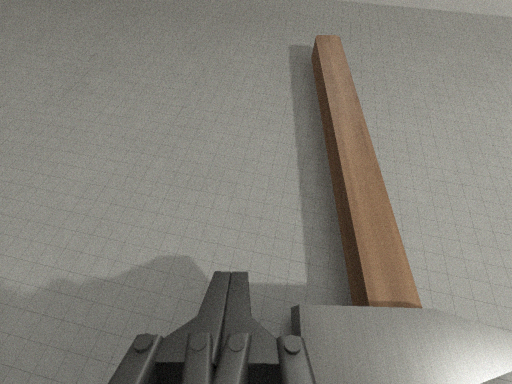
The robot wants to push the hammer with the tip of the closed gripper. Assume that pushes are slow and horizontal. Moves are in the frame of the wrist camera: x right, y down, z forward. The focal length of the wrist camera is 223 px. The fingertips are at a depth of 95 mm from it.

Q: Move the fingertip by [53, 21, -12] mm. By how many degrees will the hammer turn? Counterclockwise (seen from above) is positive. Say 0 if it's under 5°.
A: 28

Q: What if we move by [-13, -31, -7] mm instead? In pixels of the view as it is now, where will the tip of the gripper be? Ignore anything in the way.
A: [196, 221]

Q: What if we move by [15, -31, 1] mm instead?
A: [268, 220]

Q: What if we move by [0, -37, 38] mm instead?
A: [238, 201]

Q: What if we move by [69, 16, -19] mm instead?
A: [427, 364]

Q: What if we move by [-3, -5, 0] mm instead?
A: [225, 281]
